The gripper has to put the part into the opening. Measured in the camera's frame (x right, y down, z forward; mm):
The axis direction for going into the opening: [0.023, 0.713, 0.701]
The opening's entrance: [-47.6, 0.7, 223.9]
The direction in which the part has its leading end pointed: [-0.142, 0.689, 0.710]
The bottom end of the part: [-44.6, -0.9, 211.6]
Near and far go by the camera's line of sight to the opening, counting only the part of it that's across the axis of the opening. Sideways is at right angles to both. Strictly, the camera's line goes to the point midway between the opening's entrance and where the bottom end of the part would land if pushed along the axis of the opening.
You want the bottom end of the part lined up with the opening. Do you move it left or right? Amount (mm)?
0.7 mm left
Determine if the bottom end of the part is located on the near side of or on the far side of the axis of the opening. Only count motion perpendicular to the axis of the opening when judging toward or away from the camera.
Near side
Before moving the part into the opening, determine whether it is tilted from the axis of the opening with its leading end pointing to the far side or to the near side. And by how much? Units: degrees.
4° to the far side
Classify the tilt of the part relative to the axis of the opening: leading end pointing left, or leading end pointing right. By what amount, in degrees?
9° left
